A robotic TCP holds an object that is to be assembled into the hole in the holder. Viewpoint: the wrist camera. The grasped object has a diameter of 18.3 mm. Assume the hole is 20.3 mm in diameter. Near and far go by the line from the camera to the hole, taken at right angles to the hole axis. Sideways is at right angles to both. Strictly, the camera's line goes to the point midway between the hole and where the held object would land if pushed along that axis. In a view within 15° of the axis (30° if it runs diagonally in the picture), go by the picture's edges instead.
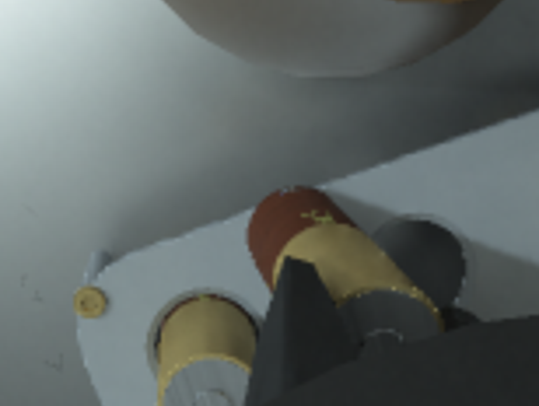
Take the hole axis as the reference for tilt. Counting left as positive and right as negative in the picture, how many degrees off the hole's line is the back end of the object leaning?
-3.3°
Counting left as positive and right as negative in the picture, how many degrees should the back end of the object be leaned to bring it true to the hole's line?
3.3°
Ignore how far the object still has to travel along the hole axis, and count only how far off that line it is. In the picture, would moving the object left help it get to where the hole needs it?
No
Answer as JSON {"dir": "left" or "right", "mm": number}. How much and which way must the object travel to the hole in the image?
{"dir": "right", "mm": 15}
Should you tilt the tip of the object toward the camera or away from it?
away
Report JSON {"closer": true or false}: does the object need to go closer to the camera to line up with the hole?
{"closer": false}
